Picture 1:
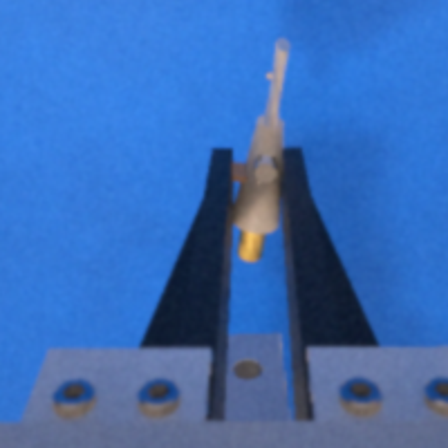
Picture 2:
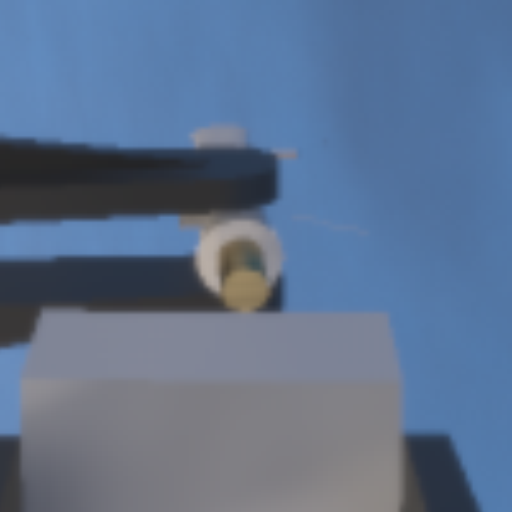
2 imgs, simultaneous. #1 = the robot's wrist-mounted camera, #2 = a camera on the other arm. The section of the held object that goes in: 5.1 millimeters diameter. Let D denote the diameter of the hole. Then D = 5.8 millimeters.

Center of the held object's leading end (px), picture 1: (249,254)
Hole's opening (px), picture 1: (247,368)
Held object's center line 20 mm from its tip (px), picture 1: (264,159)
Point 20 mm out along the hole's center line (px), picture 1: (246,276)
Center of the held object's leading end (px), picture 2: (245,290)
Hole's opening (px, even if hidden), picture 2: (256,388)
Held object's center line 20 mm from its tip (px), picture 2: (232,210)
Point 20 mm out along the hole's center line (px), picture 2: (255,314)
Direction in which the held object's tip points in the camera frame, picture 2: [0.05, 0.34, -0.94]
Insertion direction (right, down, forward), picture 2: [-0.02, 0.19, -0.98]
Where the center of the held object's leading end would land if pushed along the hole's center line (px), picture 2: (245,381)
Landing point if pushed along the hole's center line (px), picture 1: (251,372)
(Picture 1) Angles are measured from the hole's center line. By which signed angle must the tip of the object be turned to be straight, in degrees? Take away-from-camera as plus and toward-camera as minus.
-4.0°
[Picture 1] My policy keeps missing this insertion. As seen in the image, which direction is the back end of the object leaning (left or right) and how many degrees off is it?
Right, 8.6 degrees
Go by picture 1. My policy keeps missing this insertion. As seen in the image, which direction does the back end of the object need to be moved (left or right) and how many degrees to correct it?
Left, 8.6 degrees
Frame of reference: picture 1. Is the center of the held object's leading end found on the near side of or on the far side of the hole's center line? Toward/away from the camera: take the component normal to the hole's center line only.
Near side
